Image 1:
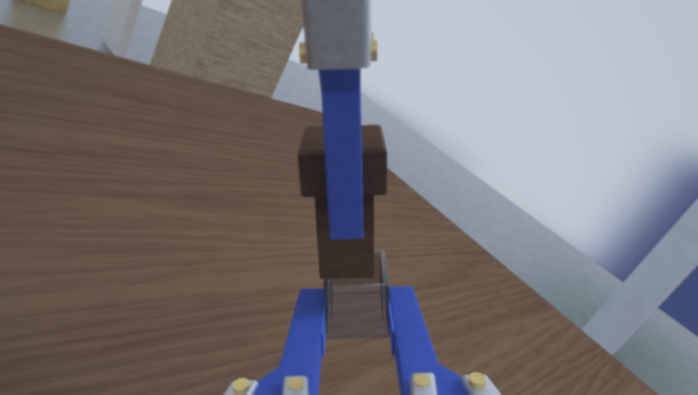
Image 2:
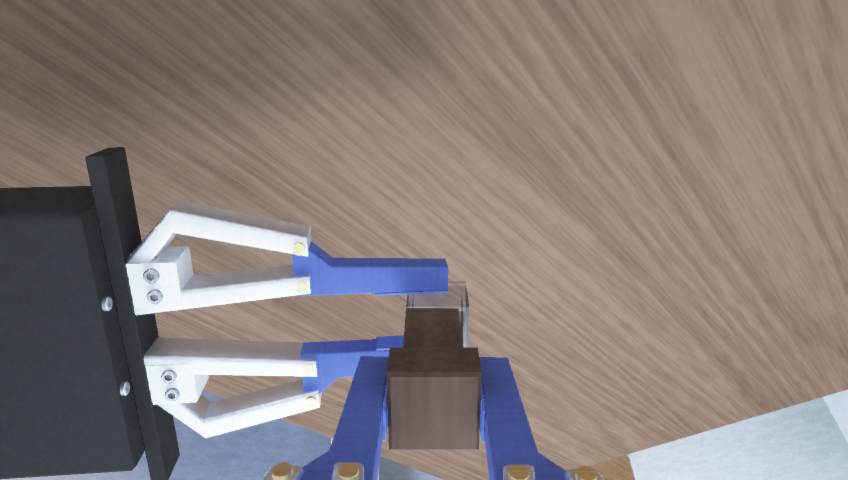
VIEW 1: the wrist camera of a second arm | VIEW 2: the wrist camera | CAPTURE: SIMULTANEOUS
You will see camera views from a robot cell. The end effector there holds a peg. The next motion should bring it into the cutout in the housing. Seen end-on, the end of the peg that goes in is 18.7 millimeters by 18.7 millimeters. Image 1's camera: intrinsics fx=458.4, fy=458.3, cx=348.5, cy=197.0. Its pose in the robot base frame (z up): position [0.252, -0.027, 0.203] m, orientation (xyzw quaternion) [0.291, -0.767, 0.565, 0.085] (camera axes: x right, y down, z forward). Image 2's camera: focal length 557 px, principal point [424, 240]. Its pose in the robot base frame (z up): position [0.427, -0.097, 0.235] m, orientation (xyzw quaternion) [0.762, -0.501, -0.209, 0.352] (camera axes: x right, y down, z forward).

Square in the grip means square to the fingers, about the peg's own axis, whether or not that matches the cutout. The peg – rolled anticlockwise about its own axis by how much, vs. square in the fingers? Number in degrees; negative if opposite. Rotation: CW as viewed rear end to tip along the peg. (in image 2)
0
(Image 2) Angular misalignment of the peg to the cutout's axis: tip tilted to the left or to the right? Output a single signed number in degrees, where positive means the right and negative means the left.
-1
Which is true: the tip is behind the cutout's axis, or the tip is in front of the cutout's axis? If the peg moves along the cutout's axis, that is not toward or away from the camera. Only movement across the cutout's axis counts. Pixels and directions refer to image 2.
in front
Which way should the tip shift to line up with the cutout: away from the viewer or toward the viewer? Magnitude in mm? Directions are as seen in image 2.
3.1 mm away
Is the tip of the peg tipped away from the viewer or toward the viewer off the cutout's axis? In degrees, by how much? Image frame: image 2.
0°
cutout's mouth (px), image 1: [355, 267]
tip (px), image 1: [347, 264]
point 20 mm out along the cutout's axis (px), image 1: [354, 219]
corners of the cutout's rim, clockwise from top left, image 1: [330, 253], [379, 252], [383, 282], [329, 283]
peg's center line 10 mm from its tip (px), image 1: [346, 240]
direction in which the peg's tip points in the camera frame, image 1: [0.03, 0.90, 0.43]
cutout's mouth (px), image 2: [437, 335]
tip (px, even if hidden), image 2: [432, 330]
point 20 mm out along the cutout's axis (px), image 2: [437, 364]
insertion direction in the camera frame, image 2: [0.02, -0.33, 0.94]
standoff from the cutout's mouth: 2.5 mm
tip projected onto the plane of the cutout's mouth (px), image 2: [432, 327]
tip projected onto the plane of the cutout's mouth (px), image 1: [347, 270]
